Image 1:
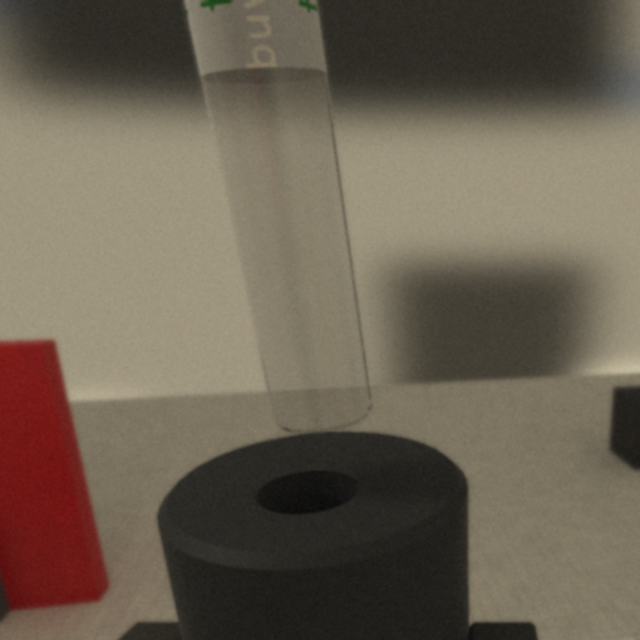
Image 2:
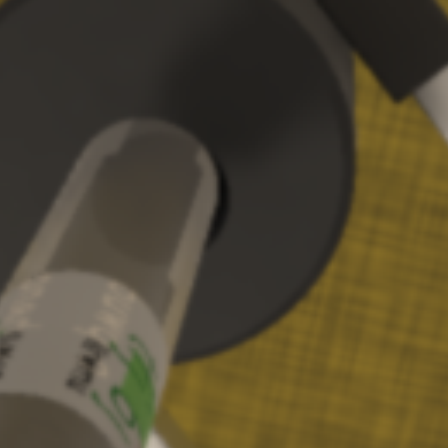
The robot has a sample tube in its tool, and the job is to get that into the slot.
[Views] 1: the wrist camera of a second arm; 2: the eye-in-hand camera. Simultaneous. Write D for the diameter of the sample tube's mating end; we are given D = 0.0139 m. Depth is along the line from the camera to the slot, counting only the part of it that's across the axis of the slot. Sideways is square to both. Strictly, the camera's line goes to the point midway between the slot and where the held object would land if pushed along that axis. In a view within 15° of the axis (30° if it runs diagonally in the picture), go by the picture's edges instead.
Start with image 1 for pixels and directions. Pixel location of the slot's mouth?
(308, 490)

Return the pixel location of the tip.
(324, 416)

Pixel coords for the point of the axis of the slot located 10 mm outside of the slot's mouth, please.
(301, 425)

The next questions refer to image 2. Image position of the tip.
(147, 183)

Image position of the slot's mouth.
(160, 199)

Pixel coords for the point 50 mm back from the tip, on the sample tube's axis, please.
(55, 403)

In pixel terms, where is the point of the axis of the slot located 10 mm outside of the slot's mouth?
(150, 224)

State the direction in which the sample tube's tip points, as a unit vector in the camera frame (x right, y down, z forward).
[-0.02, -0.25, 0.97]

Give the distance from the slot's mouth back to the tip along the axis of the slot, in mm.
10 mm

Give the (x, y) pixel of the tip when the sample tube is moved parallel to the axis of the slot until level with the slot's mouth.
(158, 160)

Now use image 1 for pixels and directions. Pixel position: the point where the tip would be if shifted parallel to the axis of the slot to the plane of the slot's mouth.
(330, 481)

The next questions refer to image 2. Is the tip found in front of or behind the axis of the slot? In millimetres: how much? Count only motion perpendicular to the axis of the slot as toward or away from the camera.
in front, 4 mm

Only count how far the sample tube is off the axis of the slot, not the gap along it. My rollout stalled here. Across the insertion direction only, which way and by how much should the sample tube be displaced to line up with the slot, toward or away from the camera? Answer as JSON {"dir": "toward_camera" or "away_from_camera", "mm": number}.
{"dir": "away_from_camera", "mm": 4}

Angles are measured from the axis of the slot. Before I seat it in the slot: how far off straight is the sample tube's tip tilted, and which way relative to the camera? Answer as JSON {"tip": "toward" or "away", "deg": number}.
{"tip": "toward", "deg": 4.3}

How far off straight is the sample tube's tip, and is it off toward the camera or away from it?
4.3°, toward the camera
